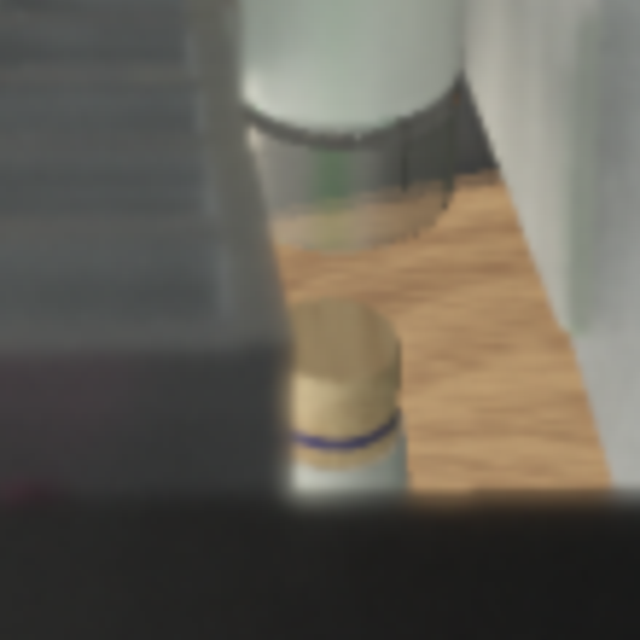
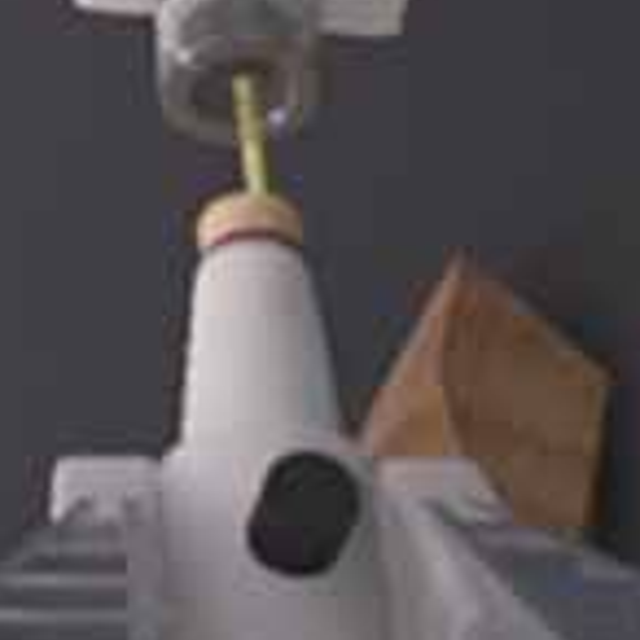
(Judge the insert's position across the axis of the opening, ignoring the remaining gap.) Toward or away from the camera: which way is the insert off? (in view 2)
Away from the camera
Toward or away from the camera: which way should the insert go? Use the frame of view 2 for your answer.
Toward the camera
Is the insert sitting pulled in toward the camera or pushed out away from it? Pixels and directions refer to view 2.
Pushed out away from the camera, 2.4 mm.
